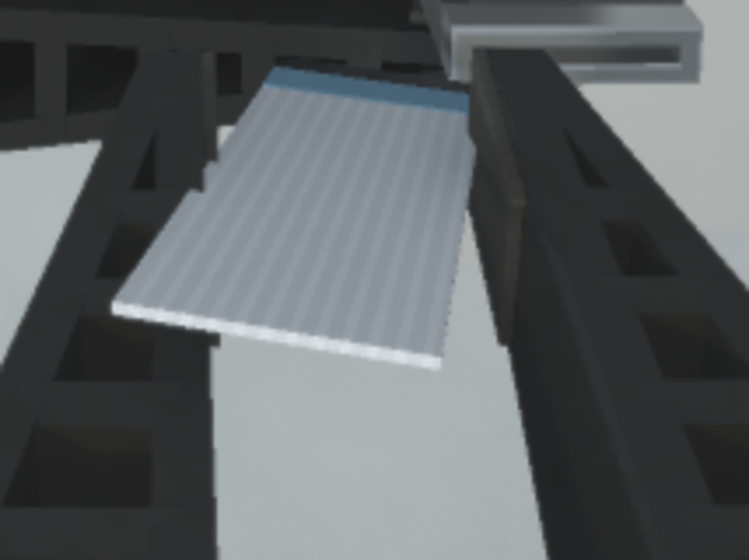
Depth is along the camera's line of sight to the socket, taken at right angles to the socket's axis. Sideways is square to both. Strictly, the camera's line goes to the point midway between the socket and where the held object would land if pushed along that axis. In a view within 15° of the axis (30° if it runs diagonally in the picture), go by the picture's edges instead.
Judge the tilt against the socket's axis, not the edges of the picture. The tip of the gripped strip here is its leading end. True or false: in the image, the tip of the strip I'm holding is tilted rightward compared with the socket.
True
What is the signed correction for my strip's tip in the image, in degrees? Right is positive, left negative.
-7°
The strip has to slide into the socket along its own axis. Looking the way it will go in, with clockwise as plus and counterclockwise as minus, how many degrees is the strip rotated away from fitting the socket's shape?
+5°
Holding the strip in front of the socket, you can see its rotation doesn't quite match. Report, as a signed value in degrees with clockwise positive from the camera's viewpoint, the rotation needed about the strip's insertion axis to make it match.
-5 degrees
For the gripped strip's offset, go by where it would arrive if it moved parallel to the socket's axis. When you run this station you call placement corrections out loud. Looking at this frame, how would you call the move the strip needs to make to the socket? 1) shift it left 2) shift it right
2
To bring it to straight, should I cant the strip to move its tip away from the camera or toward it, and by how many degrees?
Tip toward the camera, 14°
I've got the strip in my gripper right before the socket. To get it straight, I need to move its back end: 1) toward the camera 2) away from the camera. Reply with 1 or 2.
2
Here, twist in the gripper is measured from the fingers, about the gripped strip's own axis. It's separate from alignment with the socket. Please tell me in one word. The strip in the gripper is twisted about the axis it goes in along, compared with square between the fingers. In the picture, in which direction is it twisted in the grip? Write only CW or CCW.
CW
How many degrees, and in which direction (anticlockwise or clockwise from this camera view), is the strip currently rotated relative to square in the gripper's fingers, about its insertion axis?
6°, clockwise
